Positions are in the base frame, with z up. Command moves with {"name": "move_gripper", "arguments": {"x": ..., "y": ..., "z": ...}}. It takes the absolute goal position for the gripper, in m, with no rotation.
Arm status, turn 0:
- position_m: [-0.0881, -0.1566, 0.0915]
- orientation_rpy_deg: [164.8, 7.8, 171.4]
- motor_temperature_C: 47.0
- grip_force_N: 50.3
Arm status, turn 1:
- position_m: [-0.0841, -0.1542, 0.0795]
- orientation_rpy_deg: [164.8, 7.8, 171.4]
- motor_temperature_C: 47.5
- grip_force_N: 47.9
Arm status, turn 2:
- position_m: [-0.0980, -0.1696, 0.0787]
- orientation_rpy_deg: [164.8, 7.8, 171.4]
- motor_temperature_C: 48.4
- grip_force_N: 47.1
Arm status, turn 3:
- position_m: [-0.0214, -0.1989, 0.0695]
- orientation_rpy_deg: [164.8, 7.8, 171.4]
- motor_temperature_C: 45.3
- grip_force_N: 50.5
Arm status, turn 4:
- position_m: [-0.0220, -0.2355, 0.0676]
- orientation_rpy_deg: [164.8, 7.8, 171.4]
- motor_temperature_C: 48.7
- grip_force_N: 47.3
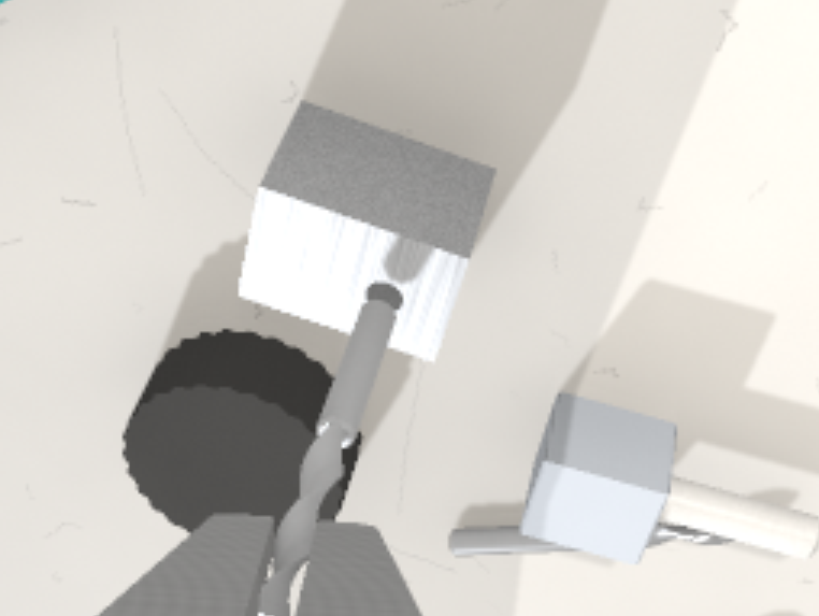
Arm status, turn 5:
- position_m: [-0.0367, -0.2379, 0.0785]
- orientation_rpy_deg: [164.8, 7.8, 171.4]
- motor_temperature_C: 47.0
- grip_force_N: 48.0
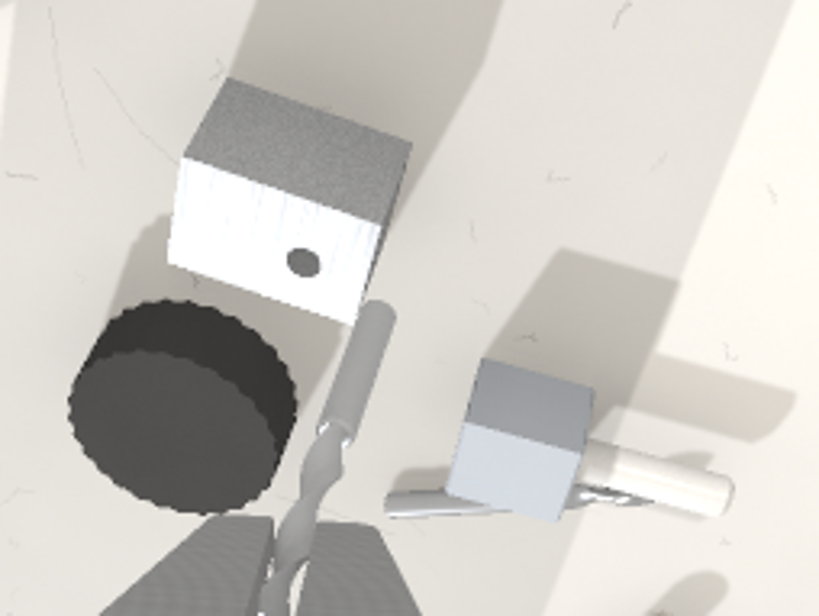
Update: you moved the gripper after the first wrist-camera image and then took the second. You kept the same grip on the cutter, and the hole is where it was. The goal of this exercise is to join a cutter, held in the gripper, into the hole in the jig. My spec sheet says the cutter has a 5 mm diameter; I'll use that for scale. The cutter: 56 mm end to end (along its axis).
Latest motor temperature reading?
47.0 C
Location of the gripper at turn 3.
[-0.0214, -0.1989, 0.0695]
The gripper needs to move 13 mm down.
{"name": "move_gripper", "arguments": {"x": -0.0367, "y": -0.2379, "z": 0.0655}}
